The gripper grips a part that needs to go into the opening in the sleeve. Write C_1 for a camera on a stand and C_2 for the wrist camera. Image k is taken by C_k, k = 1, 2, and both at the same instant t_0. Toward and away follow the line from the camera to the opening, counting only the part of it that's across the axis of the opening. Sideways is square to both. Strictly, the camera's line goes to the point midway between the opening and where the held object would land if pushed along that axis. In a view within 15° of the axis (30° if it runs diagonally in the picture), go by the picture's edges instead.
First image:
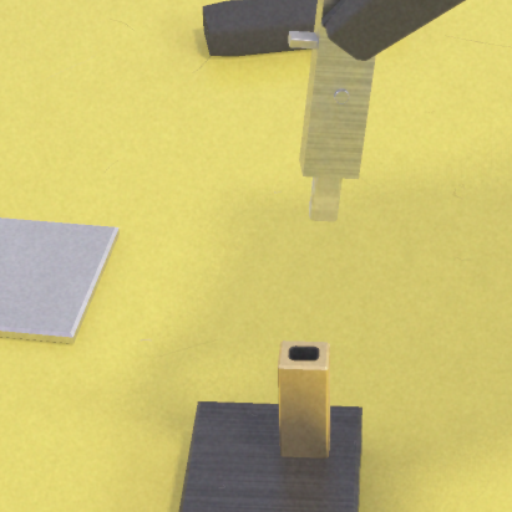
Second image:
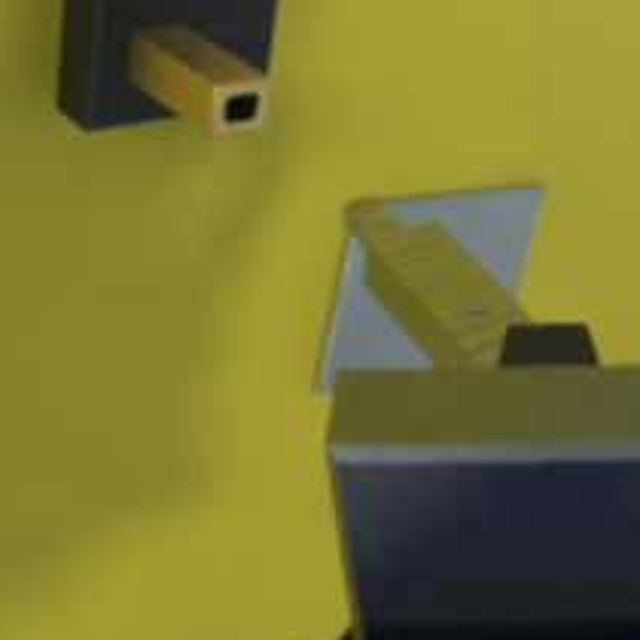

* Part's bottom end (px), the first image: (322,216)
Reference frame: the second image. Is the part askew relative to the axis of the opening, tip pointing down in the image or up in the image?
Up
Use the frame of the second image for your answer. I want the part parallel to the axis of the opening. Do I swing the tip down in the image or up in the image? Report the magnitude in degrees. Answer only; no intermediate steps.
Down, 10°
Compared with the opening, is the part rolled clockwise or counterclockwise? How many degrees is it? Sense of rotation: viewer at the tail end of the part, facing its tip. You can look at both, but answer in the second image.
Counterclockwise, 9°
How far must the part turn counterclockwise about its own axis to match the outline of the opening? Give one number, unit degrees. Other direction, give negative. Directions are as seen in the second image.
-9
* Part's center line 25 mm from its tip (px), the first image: (342,59)
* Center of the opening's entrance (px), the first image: (303,353)
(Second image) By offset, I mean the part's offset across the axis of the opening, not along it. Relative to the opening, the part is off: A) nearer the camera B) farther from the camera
A
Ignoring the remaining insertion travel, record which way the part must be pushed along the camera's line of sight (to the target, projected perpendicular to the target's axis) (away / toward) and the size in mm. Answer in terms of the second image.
Away, 2.3 mm
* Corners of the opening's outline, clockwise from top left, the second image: (227,98), (258,93), (255,118), (224,123)
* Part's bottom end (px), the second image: (359,208)
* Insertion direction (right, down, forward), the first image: [0.03, 0.80, 0.59]
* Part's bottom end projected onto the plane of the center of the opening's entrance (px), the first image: (323,352)
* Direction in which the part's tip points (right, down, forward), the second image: [-0.60, -0.55, 0.58]
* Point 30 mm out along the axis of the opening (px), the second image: (406,214)
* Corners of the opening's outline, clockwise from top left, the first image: (290,346), (318,347), (317,360), (289,359)
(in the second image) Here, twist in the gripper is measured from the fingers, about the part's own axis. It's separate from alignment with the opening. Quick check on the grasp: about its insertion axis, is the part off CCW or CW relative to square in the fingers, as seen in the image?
CW
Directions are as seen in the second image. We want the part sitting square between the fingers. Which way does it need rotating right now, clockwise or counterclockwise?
It needs rotating counterclockwise, by 5°.
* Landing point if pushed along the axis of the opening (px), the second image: (219,115)
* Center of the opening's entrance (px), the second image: (241,108)
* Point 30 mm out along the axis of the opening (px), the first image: (301,197)
